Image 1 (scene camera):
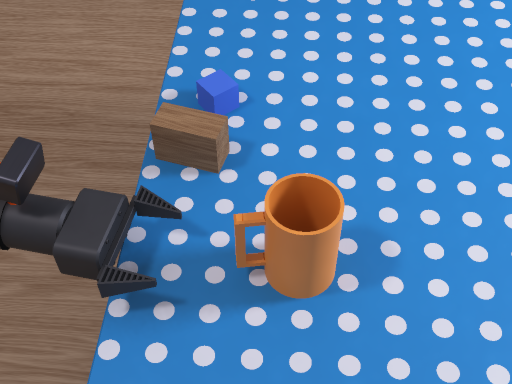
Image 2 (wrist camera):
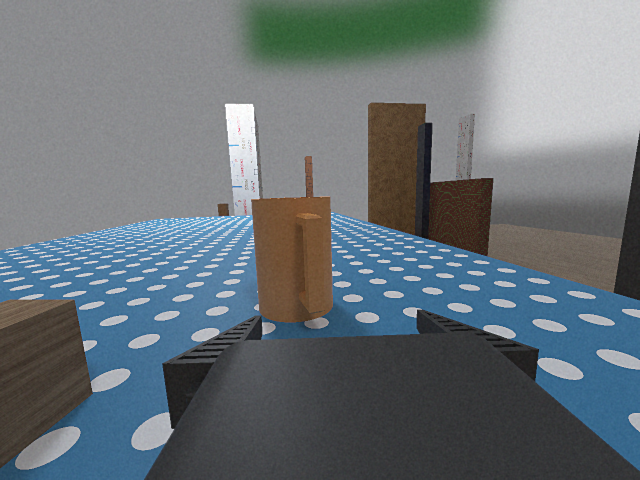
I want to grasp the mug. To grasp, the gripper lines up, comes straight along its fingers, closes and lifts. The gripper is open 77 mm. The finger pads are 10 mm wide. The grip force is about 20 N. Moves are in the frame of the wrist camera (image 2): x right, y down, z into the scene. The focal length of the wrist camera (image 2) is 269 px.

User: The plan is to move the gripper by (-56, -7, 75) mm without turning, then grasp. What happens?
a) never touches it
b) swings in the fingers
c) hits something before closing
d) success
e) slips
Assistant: c

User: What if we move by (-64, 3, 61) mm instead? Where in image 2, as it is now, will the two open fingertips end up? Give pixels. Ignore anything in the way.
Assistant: (191, 302) and (298, 298)

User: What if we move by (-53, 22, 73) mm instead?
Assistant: (214, 323) and (314, 319)

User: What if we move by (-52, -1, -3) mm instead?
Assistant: (153, 324) and (311, 318)
